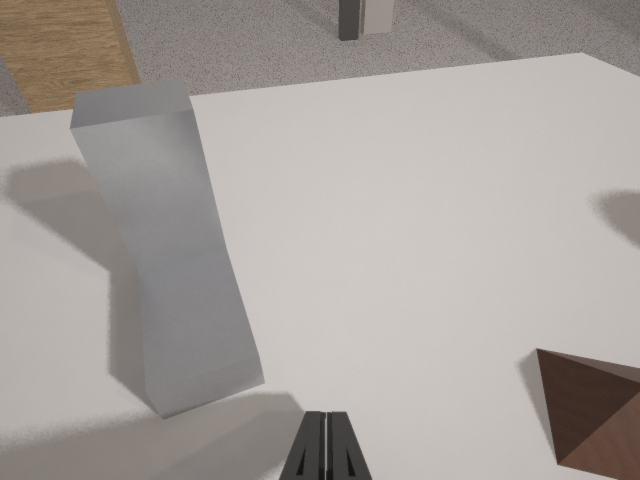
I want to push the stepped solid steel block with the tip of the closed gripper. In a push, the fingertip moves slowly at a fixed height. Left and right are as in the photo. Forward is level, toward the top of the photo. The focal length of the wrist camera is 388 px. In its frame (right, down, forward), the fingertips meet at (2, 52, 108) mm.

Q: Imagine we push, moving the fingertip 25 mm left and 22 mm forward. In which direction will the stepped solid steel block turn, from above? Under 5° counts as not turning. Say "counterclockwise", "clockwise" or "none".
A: none

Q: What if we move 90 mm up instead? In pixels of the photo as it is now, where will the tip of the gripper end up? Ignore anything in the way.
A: (327, 124)

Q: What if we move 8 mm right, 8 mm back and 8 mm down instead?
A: (355, 468)
